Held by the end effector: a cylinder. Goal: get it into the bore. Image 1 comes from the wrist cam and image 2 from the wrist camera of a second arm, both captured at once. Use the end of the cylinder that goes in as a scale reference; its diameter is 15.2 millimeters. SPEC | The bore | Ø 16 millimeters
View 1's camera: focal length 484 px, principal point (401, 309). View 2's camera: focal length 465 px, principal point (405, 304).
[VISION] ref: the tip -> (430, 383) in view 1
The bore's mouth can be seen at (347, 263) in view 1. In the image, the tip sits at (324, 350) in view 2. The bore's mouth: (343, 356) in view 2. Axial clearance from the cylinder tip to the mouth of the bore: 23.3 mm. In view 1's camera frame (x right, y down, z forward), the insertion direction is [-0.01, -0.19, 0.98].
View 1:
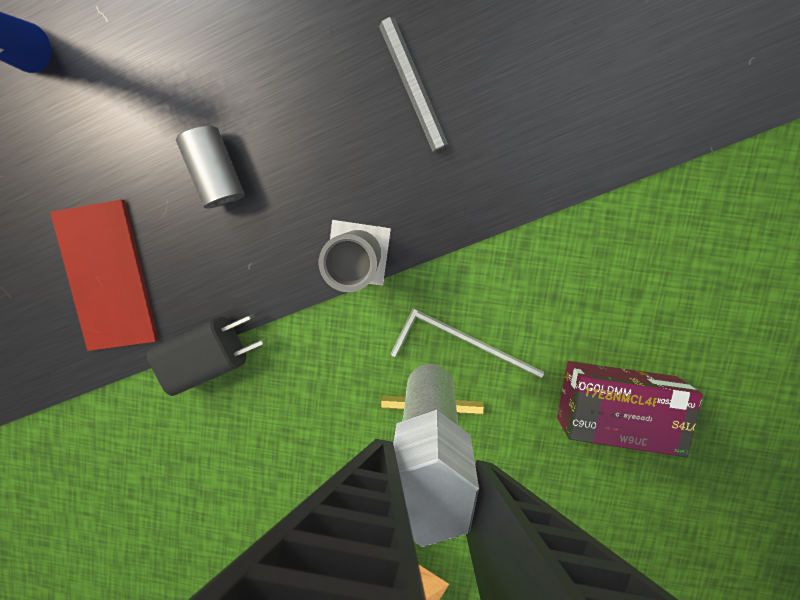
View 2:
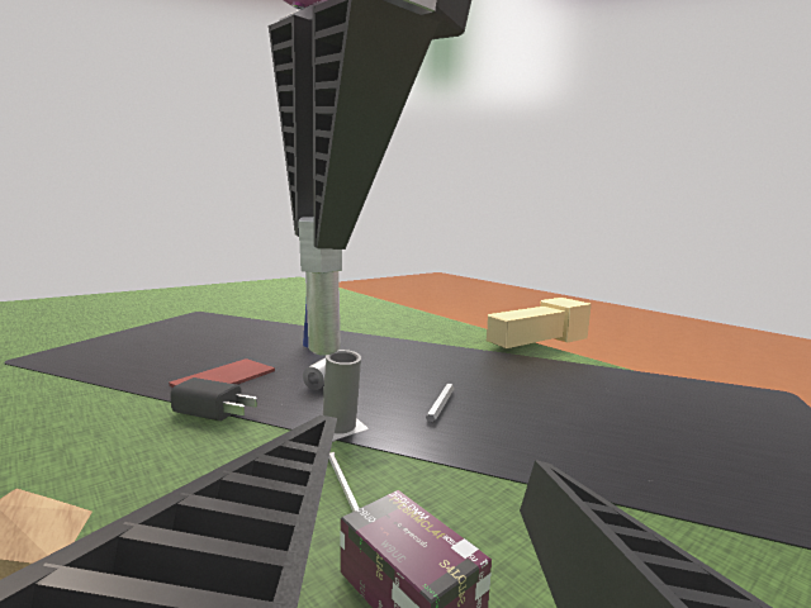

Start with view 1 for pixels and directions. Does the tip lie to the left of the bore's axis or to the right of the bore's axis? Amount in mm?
right, 28.8 mm

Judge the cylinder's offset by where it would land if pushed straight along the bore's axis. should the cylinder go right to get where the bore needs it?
no

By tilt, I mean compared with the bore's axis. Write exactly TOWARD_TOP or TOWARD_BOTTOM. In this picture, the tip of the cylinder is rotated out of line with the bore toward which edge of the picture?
TOWARD_TOP

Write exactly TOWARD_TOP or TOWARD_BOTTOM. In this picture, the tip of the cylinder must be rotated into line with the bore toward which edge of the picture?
TOWARD_BOTTOM
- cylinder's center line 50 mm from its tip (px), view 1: (429, 468)

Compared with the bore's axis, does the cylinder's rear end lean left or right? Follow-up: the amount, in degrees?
left, 4°

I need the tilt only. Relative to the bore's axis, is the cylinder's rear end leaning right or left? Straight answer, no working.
left
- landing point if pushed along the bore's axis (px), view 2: (322, 393)

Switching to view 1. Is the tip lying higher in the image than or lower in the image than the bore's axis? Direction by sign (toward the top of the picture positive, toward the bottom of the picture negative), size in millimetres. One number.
-37.4

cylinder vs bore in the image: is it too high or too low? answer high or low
low
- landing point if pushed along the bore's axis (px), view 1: (426, 362)
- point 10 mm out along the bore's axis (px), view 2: (344, 341)
